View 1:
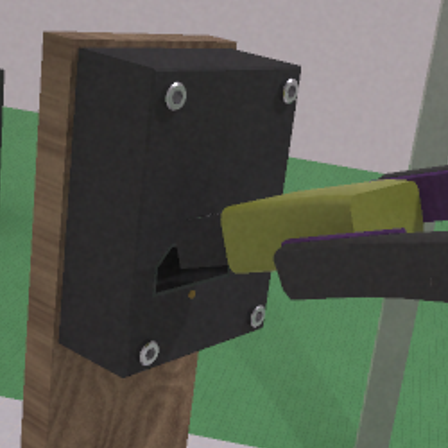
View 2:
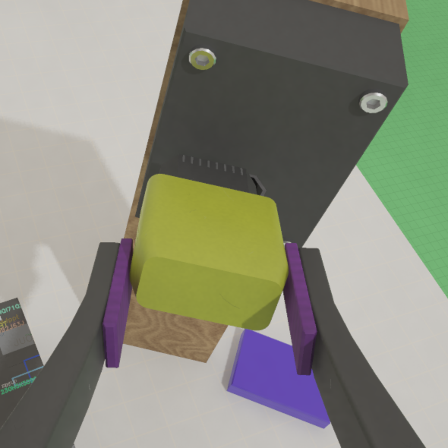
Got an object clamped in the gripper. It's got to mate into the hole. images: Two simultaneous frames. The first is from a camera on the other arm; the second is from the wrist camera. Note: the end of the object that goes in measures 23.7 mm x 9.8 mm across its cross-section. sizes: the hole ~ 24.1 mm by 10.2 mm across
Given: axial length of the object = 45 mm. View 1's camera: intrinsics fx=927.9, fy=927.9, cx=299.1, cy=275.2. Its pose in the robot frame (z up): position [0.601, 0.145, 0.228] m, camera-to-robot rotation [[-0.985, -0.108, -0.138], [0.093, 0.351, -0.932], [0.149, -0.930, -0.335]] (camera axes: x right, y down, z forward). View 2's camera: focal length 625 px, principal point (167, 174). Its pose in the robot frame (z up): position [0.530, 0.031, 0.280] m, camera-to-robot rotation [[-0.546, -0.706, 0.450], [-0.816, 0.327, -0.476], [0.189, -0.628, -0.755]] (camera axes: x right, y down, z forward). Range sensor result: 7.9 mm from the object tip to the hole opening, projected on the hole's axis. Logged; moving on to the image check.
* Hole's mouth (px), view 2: (217, 181)
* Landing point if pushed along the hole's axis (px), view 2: (211, 154)
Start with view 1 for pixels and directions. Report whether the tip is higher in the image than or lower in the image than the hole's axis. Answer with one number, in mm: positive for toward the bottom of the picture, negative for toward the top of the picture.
-7
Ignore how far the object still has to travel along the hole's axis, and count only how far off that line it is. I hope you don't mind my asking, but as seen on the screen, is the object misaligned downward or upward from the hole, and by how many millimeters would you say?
Upward, 7 mm
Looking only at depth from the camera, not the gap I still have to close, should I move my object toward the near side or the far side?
Toward the far side.
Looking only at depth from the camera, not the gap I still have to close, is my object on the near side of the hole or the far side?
It's on the near side.
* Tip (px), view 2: (207, 178)
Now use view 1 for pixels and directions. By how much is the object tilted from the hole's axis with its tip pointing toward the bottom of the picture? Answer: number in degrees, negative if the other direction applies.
20
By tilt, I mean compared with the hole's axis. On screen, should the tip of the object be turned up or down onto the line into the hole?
up
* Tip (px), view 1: (212, 236)
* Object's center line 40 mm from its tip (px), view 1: (365, 220)
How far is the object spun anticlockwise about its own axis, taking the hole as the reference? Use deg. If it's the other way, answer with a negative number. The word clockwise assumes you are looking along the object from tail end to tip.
1
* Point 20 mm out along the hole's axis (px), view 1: (261, 290)
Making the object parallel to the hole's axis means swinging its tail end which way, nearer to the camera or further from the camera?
Further
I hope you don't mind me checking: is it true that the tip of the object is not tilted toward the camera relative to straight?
Yes
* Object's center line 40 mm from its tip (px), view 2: (208, 277)
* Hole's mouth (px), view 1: (195, 262)
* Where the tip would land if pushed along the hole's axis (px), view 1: (186, 226)
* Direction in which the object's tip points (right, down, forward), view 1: [-0.80, 0.05, 0.60]
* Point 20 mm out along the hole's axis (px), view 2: (209, 243)
